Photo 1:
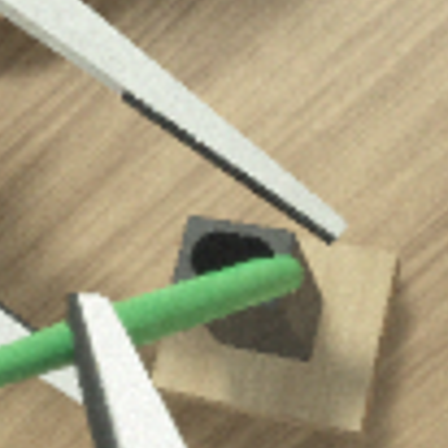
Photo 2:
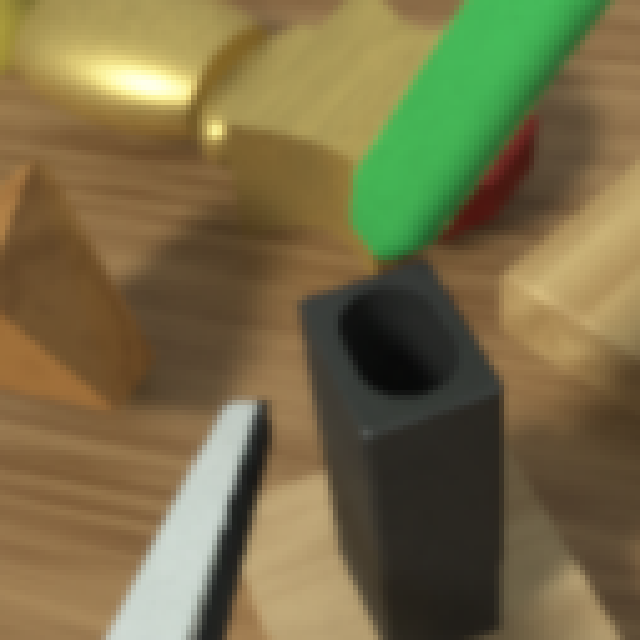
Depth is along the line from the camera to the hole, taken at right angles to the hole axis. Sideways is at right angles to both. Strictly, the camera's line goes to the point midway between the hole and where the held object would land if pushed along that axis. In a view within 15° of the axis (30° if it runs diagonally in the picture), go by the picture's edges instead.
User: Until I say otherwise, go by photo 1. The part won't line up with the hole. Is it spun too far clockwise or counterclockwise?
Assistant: It's spun 17° too far counterclockwise.
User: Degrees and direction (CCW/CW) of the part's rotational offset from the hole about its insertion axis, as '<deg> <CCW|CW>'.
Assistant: 17 CCW
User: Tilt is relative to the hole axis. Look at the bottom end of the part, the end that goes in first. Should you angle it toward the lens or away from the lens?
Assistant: toward
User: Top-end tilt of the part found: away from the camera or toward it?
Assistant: The top end is tilted 13° toward the camera.
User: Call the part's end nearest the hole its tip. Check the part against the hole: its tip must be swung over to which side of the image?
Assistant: Left
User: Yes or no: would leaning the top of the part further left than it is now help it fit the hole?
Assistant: no
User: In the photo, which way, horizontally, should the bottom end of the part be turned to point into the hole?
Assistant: Left
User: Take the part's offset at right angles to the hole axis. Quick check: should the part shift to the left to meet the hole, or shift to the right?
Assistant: It should shift to the left.
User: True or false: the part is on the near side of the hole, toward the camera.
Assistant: True
